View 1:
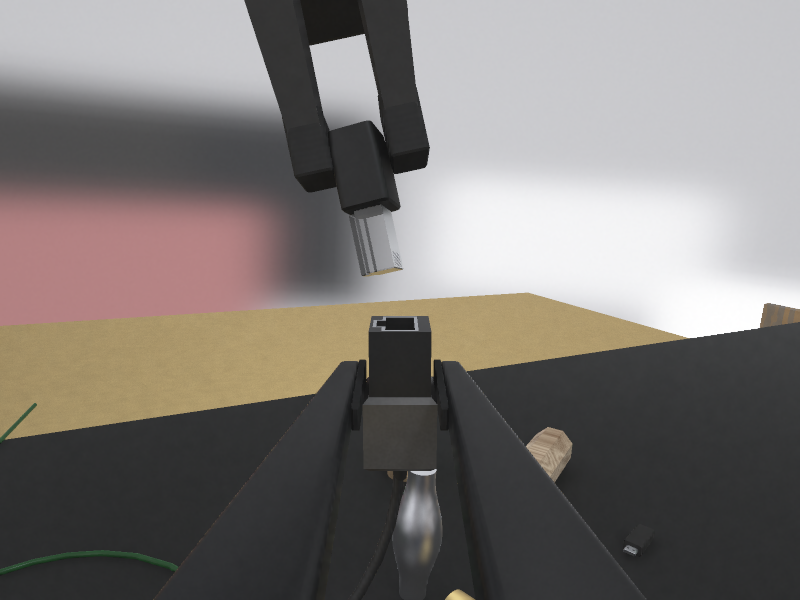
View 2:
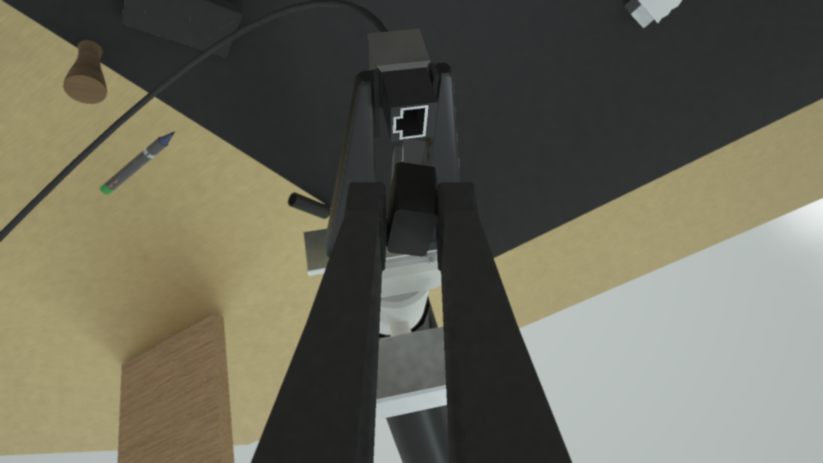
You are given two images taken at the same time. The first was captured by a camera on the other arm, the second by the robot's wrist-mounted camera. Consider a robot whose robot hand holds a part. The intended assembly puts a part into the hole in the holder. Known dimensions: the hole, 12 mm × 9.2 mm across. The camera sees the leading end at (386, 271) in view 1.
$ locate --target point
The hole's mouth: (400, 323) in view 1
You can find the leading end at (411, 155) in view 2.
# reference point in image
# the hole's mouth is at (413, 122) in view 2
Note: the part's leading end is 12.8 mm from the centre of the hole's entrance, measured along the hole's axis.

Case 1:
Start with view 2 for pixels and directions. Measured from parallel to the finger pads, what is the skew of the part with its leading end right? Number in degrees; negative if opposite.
0.0

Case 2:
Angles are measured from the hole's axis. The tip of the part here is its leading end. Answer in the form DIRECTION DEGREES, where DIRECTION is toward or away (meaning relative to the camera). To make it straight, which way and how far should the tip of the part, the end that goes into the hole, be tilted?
toward 16.3

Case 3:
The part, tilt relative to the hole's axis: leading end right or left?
right

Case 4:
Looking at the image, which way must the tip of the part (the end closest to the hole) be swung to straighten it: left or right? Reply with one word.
left

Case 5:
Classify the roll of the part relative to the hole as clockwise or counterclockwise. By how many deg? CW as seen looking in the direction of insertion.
9.4 degrees clockwise
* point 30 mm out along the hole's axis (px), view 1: (400, 198)
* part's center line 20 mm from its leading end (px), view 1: (368, 190)
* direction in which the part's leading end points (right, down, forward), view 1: [0.21, 0.98, -0.03]
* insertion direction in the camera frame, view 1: [0.00, 0.98, 0.22]
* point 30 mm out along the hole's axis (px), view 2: (435, 199)
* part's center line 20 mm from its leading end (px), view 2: (411, 198)
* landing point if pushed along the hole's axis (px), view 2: (403, 124)
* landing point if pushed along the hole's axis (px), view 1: (386, 323)

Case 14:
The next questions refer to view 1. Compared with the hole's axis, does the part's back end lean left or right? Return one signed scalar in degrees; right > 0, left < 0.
-11.9

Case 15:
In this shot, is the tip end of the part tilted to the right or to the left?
It's tilted to the right.

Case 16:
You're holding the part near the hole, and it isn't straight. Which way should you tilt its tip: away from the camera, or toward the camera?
away

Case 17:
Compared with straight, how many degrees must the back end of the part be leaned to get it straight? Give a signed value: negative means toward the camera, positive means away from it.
-14.1°
